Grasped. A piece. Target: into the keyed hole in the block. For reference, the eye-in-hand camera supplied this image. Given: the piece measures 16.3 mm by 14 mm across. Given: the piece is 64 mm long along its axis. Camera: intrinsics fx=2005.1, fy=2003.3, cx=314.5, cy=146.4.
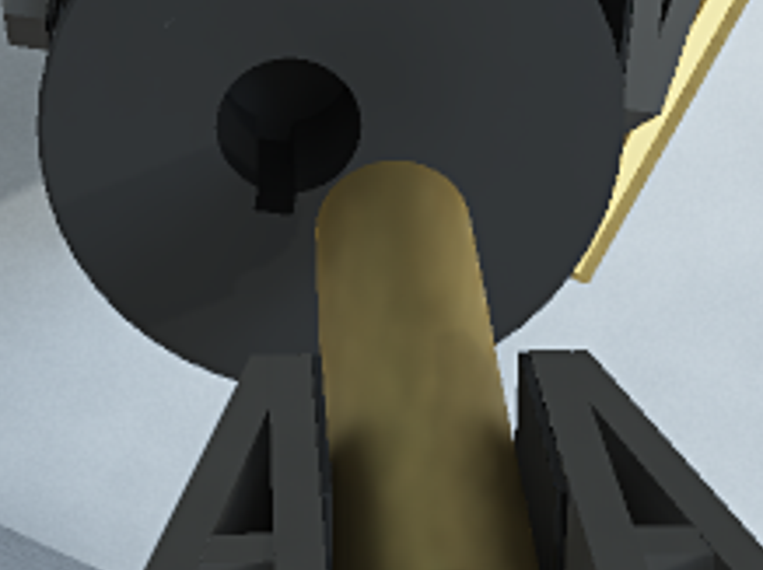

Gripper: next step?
Shift the piece 8.6 mm left and 4.0 mm toward the camera. Then push it straight in.
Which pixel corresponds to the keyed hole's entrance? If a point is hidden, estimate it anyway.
(288, 126)
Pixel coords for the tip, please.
(392, 227)
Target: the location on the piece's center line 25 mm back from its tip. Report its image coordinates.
(408, 364)
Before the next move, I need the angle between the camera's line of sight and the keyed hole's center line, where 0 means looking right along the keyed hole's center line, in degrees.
21.1
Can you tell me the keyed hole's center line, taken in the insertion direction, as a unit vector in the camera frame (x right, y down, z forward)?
[-0.03, -0.37, 0.93]
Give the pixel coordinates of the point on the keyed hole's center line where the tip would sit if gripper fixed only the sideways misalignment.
(293, 197)
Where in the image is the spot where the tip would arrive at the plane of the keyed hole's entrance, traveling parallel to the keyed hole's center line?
(380, 154)
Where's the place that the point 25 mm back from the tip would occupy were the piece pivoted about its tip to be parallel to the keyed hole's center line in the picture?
(414, 355)
